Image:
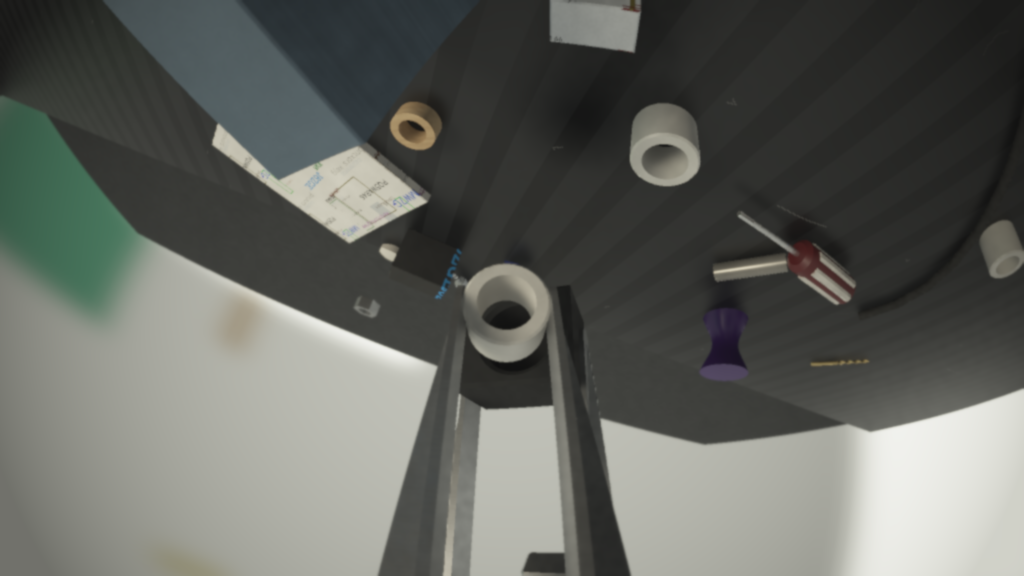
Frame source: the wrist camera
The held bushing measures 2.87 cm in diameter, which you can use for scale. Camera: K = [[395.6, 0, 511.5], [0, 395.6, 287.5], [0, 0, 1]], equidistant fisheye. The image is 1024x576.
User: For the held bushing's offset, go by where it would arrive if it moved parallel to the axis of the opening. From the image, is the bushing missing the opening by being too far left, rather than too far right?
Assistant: No
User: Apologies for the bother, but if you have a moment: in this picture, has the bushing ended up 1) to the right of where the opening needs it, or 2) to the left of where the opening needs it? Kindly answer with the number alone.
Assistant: 1
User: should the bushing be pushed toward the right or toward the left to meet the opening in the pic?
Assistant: toward the left
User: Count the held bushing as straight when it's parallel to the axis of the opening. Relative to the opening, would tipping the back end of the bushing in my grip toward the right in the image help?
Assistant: No
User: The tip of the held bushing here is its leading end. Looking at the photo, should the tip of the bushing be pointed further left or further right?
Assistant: It should be pointed further right.
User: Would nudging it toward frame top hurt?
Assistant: No
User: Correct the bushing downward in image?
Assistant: No
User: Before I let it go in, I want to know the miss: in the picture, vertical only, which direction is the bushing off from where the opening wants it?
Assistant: Down
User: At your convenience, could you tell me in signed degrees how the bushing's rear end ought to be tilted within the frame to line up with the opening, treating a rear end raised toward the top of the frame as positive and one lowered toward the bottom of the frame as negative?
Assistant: +5°
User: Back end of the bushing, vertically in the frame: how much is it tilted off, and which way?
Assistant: 5°, down
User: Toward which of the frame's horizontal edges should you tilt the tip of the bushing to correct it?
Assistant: Toward the bottom edge
